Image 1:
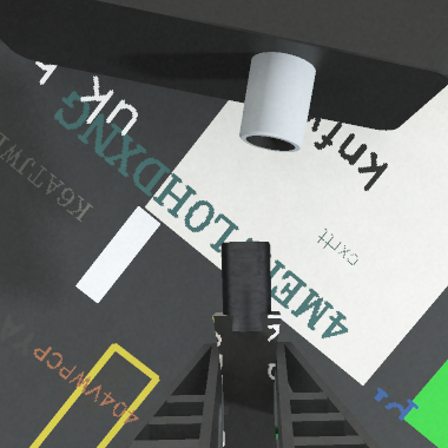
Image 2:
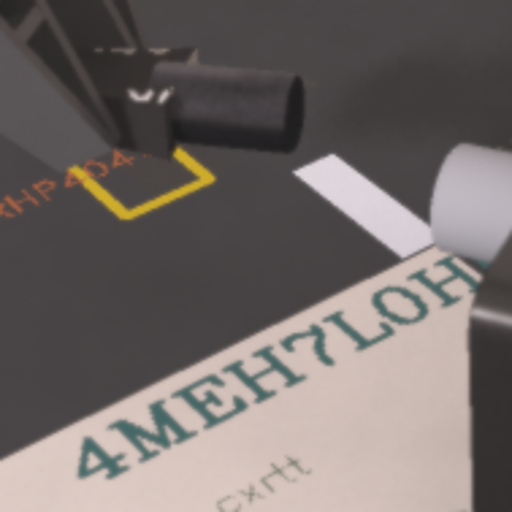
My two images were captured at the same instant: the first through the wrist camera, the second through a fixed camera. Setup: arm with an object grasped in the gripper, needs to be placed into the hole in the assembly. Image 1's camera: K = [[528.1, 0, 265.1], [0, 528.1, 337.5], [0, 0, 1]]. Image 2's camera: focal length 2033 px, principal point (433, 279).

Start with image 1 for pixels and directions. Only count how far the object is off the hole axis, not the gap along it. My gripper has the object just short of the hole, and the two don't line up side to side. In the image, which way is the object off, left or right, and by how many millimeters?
Left, 1.6 mm
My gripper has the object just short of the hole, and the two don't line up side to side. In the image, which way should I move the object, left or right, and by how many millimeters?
Right, 1.6 mm
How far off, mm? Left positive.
1.6 mm
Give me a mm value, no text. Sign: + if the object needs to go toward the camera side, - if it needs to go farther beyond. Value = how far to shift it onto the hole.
-5.7
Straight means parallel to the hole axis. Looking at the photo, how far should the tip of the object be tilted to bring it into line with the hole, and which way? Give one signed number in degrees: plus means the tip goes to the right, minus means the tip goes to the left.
11.0°
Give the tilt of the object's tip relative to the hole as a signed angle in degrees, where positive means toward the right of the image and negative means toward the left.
-11.0°
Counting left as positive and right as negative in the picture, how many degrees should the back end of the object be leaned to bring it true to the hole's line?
11.0°
